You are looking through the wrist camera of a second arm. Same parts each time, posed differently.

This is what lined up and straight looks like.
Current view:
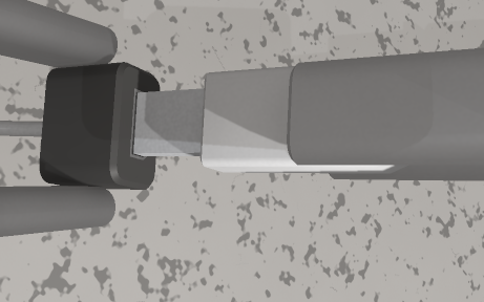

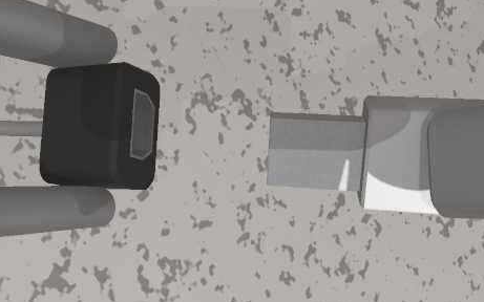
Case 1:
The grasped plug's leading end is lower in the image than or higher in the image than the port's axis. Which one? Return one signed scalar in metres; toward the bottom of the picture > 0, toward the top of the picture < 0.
0.0048
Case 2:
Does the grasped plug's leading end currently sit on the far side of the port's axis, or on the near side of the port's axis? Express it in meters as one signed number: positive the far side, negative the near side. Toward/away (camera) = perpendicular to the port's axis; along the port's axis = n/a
-0.0033

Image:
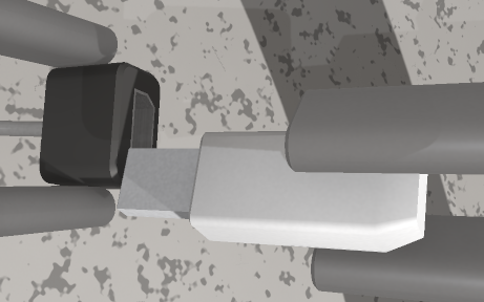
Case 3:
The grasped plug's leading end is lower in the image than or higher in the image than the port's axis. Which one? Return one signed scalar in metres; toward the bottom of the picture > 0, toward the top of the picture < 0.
0.0126
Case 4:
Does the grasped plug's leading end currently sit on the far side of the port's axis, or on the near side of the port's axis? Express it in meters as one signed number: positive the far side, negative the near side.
-0.0077

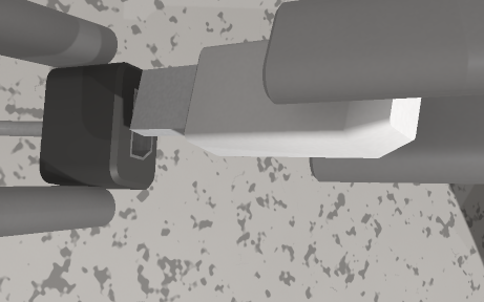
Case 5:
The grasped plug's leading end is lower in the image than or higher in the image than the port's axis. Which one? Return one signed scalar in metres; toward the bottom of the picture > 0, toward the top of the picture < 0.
-0.0044
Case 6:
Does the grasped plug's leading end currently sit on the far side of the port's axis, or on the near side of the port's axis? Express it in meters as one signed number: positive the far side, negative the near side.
-0.0029

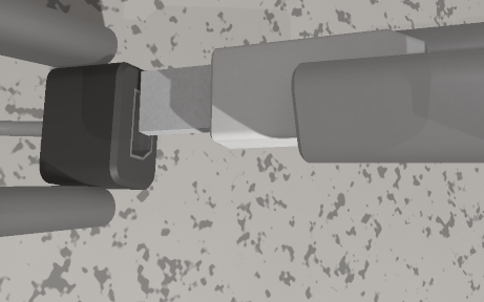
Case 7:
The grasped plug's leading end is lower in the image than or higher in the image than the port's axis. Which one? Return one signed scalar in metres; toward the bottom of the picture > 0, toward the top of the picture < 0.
-0.0045
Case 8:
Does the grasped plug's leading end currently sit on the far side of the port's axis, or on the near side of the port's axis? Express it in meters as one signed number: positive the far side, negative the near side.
0.0009

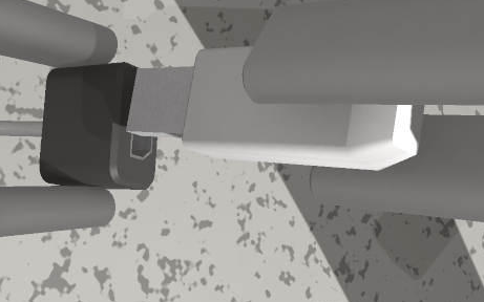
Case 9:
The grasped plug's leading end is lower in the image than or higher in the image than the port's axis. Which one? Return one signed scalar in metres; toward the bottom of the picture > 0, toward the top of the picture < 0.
-0.0047
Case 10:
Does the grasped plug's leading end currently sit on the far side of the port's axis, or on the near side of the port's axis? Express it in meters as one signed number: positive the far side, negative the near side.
-0.0062

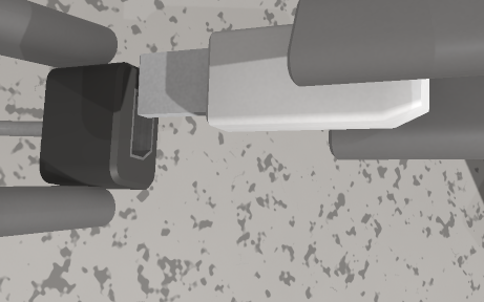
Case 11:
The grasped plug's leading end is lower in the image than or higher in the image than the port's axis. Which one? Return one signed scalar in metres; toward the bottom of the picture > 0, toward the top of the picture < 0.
-0.0084
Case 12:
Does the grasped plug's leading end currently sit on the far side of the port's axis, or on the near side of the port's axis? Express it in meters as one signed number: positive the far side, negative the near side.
0.0013
